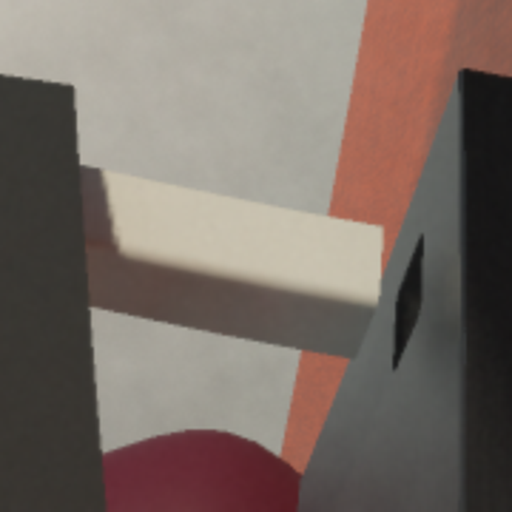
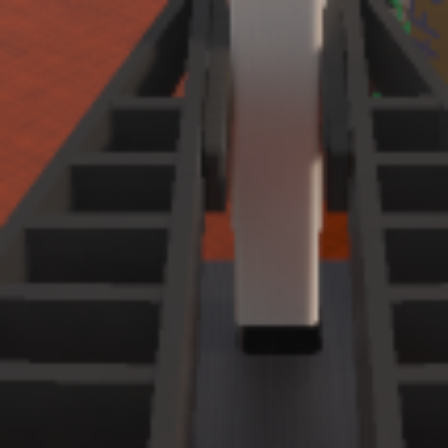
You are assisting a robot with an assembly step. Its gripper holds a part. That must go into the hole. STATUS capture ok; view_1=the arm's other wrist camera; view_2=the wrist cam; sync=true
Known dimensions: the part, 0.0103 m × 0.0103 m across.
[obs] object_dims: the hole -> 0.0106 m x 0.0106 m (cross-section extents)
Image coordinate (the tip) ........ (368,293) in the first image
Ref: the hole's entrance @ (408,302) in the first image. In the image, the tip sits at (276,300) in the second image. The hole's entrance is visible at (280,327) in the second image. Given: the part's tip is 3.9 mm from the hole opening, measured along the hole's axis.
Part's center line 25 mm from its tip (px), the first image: (115,242)
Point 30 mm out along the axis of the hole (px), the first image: (102,241)
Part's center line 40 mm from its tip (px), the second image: (276,18)
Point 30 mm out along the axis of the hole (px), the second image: (280,127)
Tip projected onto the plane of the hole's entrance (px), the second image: (276,323)
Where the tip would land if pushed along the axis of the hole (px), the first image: (407,300)
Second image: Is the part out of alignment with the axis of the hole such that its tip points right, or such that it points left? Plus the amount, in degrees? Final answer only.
0.0°
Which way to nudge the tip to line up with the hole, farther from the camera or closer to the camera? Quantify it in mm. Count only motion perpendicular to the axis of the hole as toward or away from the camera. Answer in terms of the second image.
Closer, 1 mm
